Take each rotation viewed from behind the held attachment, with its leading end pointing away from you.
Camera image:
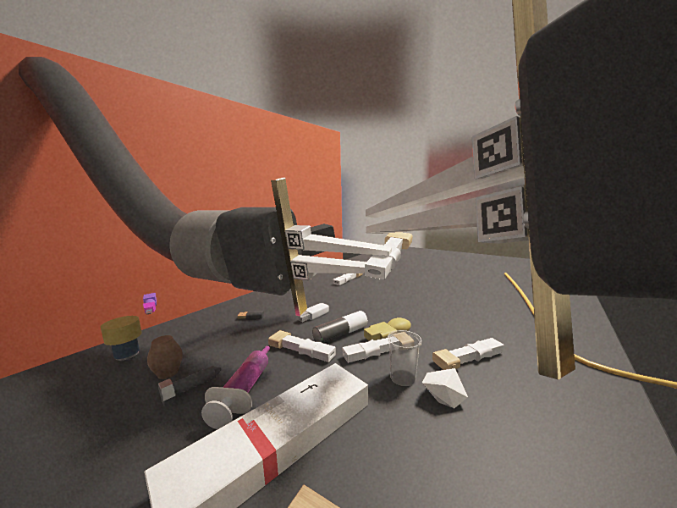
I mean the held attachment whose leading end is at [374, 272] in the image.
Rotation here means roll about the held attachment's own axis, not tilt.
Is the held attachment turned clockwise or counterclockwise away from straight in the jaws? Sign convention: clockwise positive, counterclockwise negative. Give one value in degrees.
-5
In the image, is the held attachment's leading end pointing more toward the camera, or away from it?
toward
